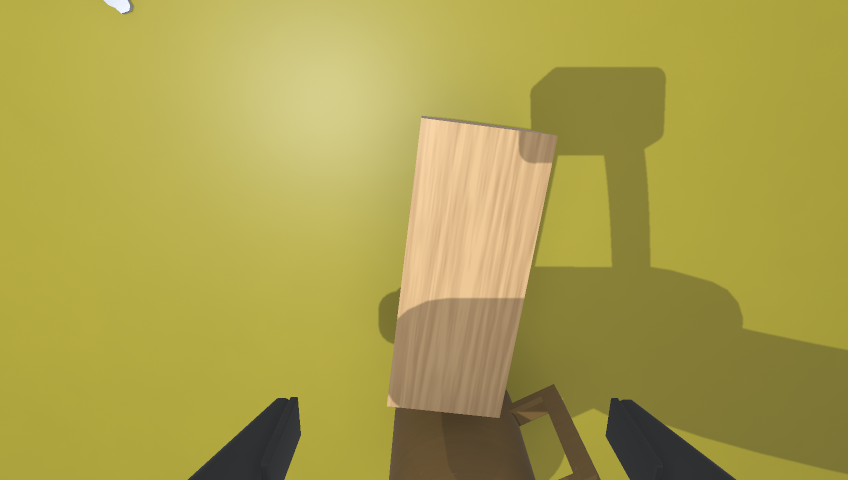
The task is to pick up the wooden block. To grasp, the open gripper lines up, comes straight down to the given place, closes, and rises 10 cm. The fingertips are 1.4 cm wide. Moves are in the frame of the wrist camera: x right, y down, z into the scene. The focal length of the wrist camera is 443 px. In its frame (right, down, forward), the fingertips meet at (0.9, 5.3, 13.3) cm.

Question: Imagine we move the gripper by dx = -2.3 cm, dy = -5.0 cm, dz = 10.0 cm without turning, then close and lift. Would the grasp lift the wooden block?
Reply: No

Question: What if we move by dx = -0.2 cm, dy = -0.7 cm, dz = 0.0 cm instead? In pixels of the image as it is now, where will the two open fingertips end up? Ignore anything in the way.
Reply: (293, 391) and (601, 392)

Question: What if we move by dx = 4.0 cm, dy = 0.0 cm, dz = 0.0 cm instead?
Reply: (434, 415) and (741, 416)

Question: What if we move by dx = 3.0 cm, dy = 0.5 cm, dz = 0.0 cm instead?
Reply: (399, 432) and (706, 433)

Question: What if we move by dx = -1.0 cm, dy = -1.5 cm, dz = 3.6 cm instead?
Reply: (300, 337) and (542, 338)
